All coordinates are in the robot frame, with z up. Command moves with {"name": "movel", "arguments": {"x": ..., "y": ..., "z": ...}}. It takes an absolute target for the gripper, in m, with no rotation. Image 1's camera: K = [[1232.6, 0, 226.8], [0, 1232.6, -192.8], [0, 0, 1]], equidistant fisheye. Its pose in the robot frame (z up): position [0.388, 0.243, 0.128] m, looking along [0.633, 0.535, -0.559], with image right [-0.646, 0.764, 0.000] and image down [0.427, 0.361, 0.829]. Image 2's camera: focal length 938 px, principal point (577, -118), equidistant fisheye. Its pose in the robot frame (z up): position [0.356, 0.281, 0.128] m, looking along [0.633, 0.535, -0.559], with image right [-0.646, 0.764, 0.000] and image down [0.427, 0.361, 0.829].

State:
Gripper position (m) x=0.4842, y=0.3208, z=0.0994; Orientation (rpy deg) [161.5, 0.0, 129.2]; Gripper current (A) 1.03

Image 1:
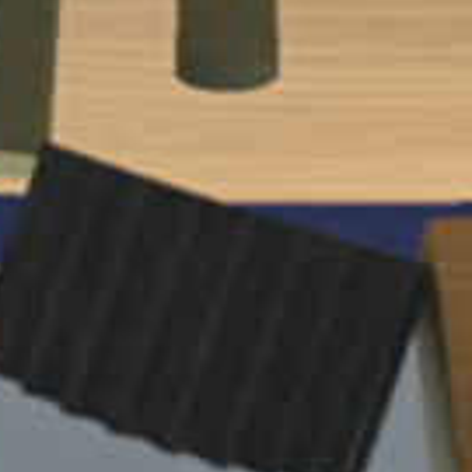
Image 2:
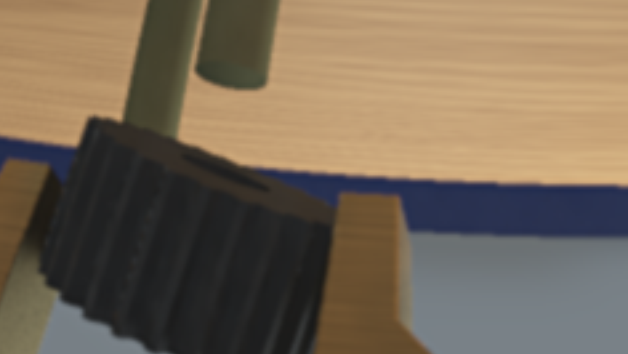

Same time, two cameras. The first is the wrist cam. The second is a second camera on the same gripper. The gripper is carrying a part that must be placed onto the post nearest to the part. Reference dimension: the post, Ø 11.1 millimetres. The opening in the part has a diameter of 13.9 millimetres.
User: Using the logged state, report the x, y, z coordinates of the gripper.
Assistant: x=0.4842, y=0.3208, z=0.0994
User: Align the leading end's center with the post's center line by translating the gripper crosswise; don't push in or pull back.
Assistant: {"name": "movel", "arguments": {"x": 0.4842, "y": 0.3194, "z": 0.0994}}
